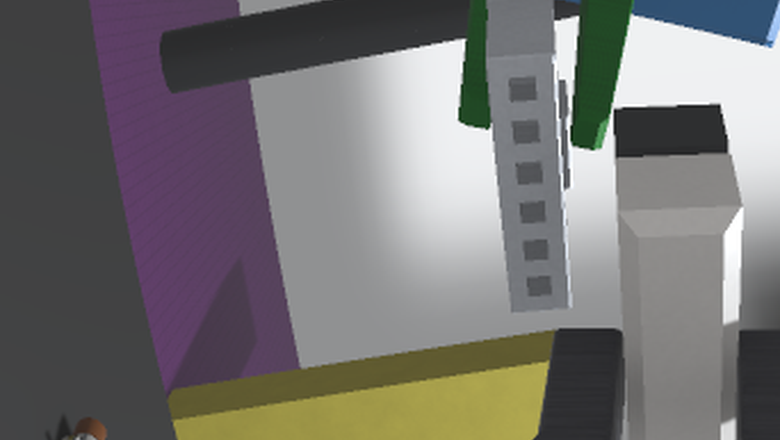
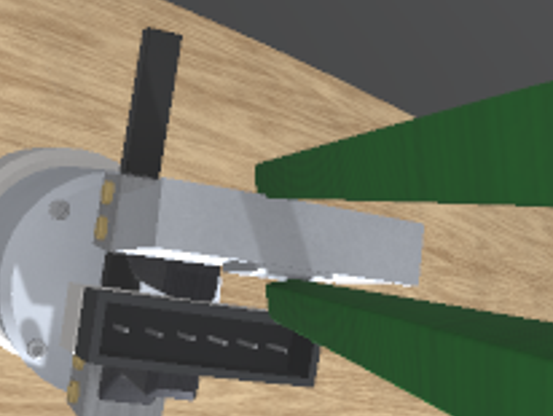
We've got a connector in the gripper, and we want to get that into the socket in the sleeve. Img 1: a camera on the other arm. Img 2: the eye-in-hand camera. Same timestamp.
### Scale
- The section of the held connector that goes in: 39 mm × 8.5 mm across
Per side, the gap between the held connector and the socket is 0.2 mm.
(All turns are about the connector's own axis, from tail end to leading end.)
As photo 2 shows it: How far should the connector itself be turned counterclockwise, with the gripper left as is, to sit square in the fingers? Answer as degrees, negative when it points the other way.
15
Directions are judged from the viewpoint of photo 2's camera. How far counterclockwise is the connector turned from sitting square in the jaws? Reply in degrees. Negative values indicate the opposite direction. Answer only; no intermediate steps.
-15
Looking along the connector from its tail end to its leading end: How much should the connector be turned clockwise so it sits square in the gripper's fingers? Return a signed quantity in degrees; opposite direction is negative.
-15
